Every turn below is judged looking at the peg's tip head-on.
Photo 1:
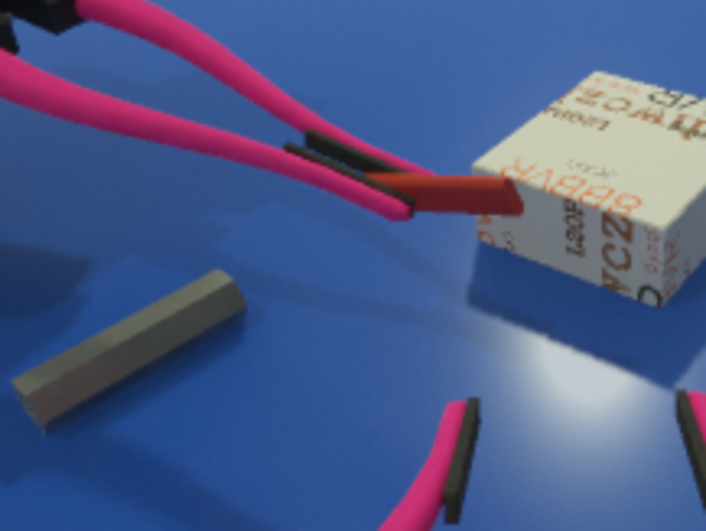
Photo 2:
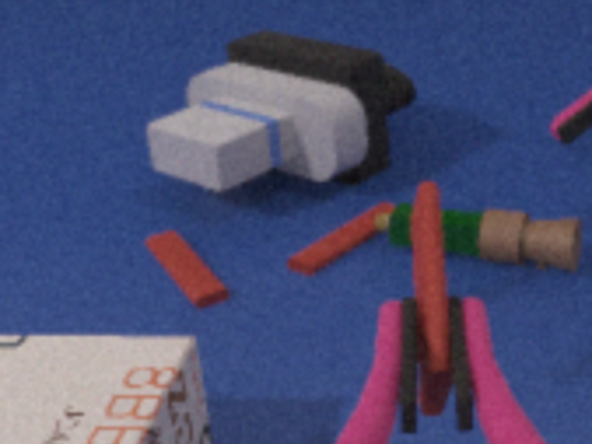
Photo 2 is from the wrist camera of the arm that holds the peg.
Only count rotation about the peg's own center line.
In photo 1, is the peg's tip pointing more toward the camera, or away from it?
Toward
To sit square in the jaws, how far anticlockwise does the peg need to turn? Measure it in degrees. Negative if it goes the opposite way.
-13
